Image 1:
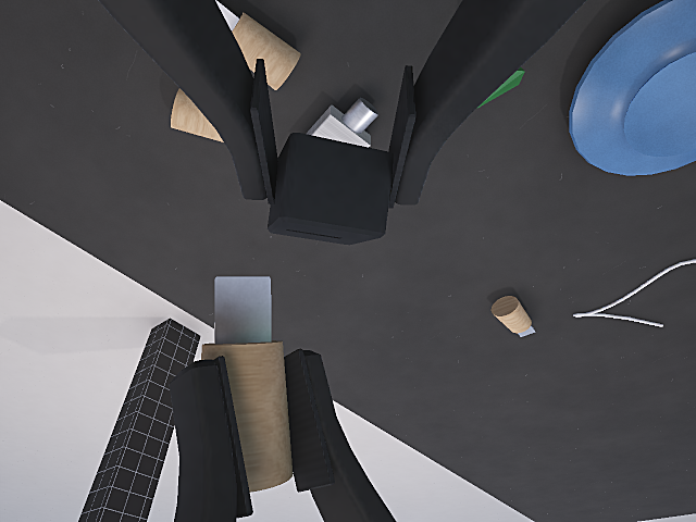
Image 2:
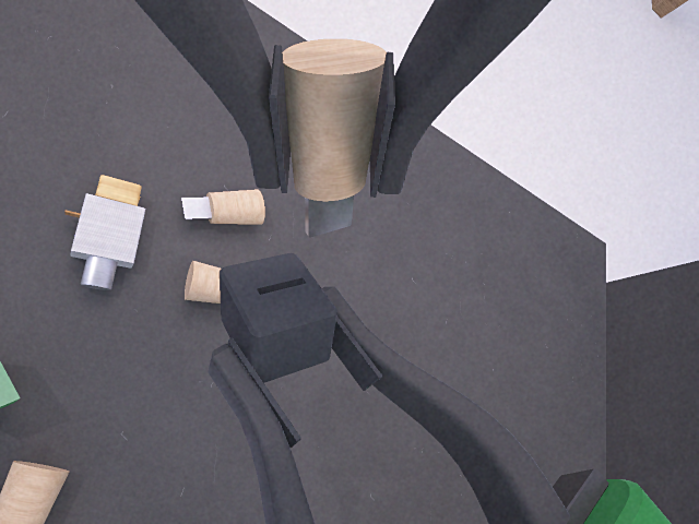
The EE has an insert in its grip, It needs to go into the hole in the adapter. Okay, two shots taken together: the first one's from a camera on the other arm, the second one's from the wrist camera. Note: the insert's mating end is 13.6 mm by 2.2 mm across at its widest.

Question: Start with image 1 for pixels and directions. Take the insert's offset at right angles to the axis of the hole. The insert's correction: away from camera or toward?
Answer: Toward the camera.
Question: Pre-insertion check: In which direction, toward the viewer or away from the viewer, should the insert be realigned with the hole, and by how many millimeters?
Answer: Toward the viewer, 2.6 mm
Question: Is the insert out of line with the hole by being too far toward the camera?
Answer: No
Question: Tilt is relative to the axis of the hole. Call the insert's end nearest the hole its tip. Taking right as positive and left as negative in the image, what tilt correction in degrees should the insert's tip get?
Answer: 8.1°
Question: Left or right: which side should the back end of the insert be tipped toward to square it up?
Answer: Left
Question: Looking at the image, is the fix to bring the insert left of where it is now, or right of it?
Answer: The fix is to bring it right.
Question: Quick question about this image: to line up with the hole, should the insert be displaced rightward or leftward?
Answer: It should be displaced rightward.
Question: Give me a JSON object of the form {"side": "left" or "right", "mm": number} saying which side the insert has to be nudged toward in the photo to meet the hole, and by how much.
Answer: {"side": "right", "mm": 16.1}
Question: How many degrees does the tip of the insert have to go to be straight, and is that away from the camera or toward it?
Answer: 4.0°, toward the camera
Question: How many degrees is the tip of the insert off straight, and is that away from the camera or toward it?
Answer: 4.0°, away from the camera
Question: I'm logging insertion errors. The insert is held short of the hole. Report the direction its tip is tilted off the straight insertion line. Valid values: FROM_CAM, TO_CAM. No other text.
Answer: FROM_CAM
